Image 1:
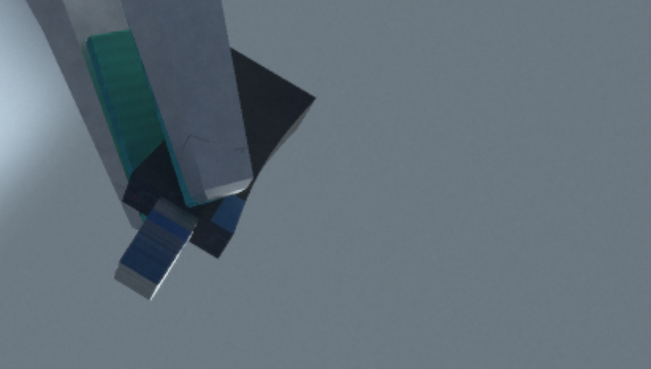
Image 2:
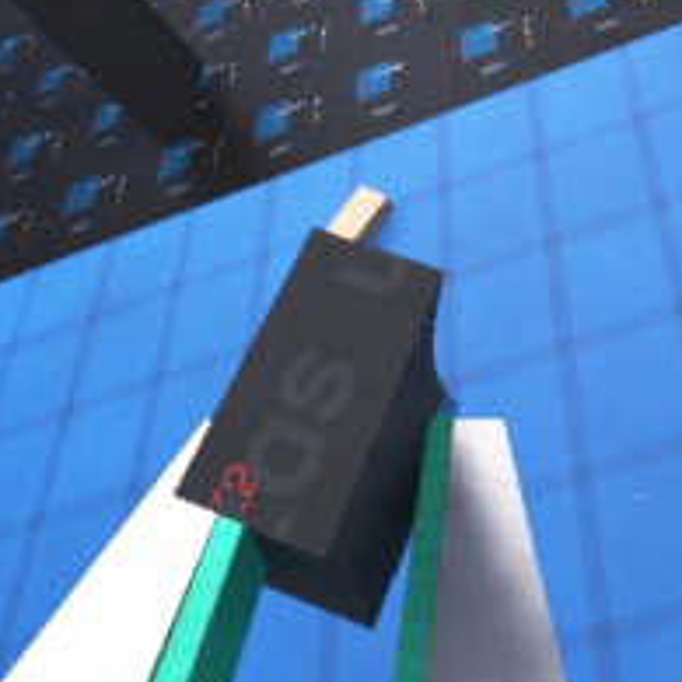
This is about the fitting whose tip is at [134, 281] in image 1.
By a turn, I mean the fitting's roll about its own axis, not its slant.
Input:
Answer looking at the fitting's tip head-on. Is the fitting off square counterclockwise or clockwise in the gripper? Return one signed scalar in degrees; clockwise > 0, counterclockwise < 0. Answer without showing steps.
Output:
-19

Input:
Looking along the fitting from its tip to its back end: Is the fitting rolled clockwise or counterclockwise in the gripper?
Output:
Counterclockwise

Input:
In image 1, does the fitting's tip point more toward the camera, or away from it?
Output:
Toward

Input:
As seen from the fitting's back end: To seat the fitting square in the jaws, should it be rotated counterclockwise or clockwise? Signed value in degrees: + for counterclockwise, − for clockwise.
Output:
19

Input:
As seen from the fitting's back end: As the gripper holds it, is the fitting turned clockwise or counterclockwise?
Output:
Clockwise

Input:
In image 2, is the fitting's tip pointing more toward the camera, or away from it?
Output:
Away
